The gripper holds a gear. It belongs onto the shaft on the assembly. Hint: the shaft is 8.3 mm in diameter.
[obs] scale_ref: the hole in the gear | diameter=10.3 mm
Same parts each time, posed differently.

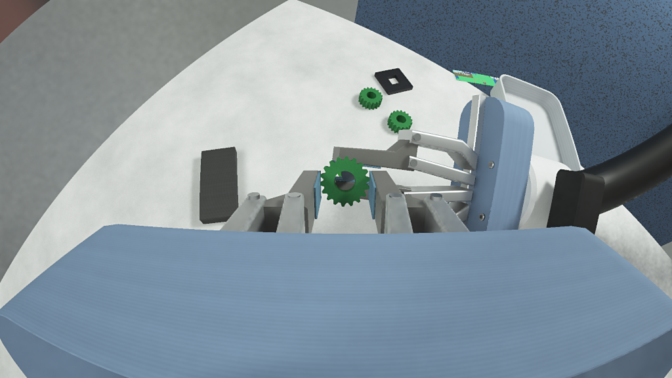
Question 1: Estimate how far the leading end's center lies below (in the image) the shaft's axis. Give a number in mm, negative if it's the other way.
3

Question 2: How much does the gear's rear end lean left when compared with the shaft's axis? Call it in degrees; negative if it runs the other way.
0
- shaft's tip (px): (348, 173)
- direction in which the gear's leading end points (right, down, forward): [0.03, -0.11, 0.99]

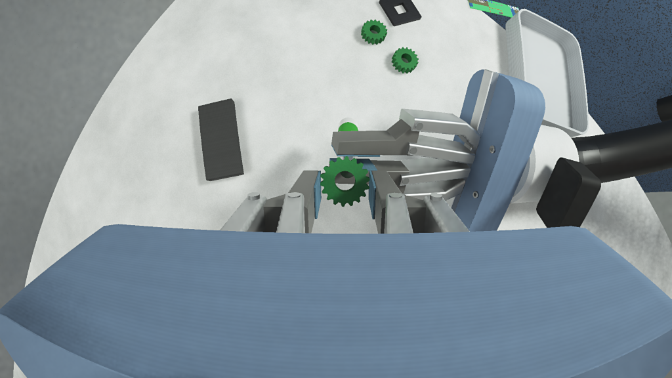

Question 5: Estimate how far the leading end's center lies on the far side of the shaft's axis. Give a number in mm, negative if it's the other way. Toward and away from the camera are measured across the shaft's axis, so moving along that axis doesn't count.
3

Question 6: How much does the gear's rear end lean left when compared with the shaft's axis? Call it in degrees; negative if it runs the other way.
0
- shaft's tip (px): (347, 171)
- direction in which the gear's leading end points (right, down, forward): [0.03, -0.11, 0.99]

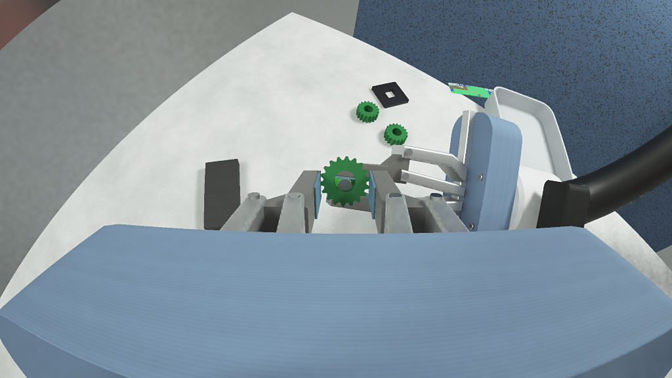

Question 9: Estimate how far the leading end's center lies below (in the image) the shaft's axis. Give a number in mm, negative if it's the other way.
-4

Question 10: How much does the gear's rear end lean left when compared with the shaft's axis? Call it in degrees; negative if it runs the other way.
0
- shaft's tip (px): (344, 186)
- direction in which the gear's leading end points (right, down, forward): [0.03, -0.08, 1.00]

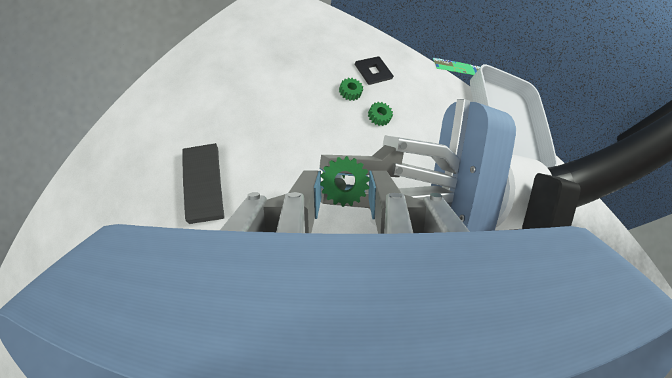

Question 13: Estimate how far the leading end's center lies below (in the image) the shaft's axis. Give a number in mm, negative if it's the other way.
-4

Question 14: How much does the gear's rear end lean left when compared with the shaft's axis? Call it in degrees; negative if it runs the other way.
5
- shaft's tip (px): (338, 185)
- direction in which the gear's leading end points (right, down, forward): [0.03, -0.11, 0.99]

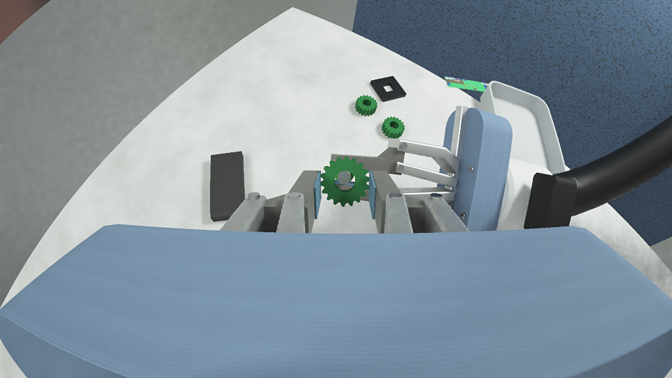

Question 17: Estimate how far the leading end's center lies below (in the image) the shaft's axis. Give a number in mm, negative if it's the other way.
-1

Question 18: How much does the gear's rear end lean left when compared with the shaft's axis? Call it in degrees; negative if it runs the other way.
0
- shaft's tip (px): (344, 177)
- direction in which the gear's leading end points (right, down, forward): [0.03, -0.11, 0.99]

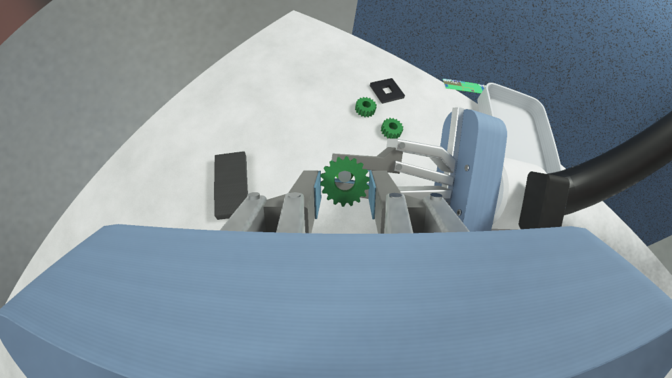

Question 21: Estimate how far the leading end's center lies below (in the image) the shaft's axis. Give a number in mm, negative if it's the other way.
0

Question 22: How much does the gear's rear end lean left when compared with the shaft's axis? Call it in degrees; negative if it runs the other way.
0
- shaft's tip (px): (344, 175)
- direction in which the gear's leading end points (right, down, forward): [0.02, -0.11, 0.99]

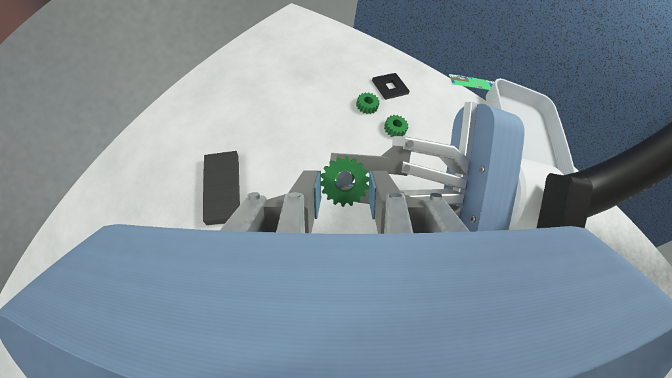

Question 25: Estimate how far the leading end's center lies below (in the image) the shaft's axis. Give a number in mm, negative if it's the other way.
0

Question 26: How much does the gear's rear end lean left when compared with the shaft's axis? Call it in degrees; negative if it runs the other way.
0
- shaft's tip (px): (344, 178)
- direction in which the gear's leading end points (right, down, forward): [0.03, -0.11, 0.99]

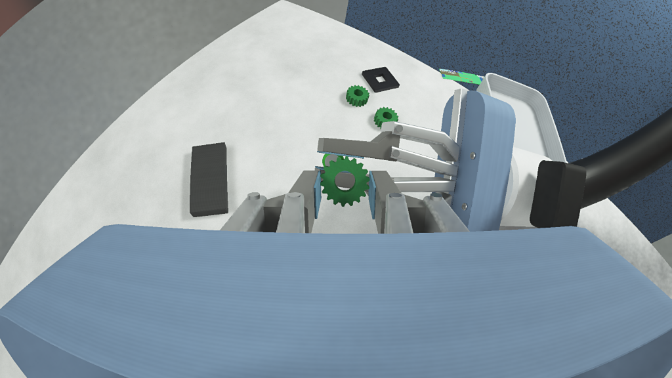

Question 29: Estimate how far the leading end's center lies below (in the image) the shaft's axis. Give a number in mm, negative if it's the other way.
9

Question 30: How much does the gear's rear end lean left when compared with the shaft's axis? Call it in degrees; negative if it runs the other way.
2
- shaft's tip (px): (332, 162)
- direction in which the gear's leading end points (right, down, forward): [0.03, -0.11, 0.99]
